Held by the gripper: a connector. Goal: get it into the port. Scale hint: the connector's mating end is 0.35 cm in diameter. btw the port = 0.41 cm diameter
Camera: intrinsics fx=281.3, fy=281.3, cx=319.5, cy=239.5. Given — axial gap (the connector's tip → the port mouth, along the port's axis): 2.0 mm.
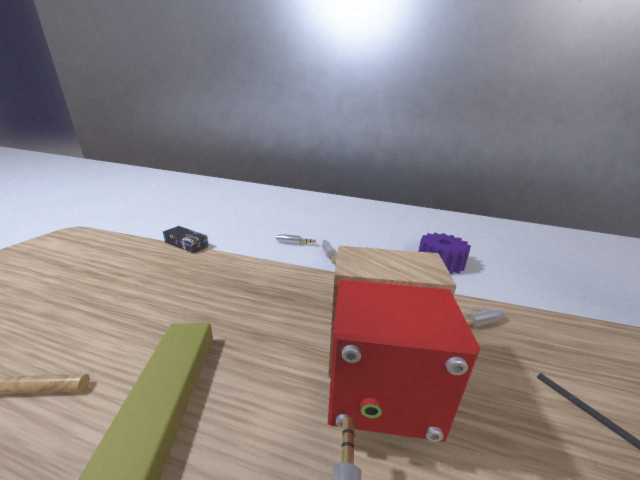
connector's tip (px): (348, 418)
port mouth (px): (371, 411)
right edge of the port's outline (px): (378, 411)
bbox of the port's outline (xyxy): [364, 406, 378, 415]
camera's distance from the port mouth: 10.3 cm
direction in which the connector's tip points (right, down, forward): [0.12, -0.42, 0.90]
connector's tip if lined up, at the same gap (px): (371, 417)
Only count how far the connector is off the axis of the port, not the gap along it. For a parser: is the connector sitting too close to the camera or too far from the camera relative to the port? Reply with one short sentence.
It is too far from the camera.
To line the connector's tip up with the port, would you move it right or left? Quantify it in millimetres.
right, 6.9 mm
